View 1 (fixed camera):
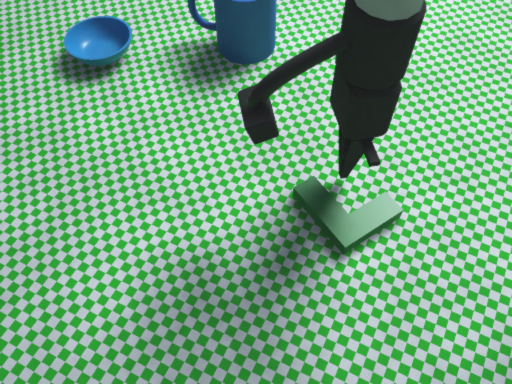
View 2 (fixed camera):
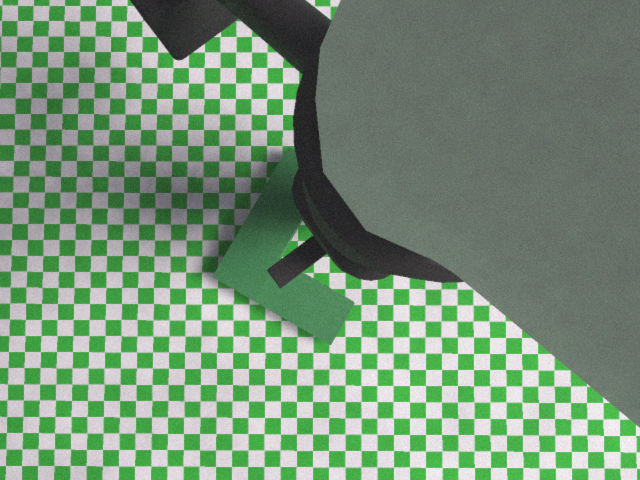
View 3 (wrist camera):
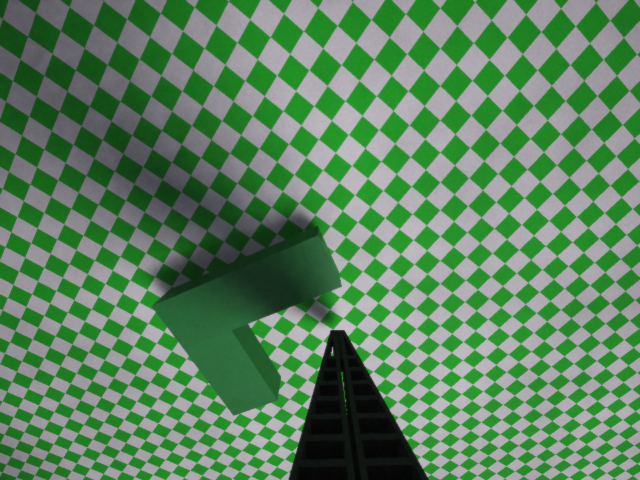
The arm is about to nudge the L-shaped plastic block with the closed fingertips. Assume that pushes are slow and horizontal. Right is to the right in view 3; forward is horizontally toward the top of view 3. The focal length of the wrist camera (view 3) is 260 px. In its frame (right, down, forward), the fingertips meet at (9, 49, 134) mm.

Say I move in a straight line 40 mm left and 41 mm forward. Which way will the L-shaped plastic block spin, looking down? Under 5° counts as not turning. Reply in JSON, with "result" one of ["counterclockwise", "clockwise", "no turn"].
{"result": "counterclockwise"}
